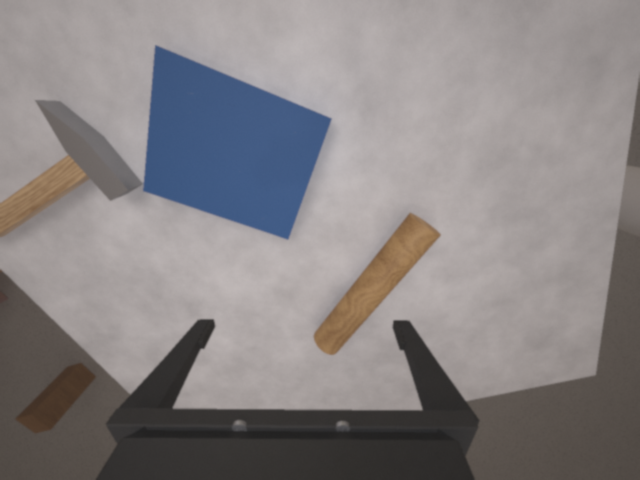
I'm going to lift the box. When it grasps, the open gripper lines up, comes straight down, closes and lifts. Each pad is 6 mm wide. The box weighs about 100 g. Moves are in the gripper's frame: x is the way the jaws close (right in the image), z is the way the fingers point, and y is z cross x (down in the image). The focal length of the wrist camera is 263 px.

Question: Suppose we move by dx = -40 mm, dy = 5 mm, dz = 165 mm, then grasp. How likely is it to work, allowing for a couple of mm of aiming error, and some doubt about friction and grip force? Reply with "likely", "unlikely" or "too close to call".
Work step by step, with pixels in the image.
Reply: Open fingertips: (233, 220) and (320, 220)
Their height above the table: 7 mm
Way in: clear.
The fingers overlap it by 14 mm from their tips.
They meet a corner or a slope.
That's too steep for friction to hold.
Answer: unlikely
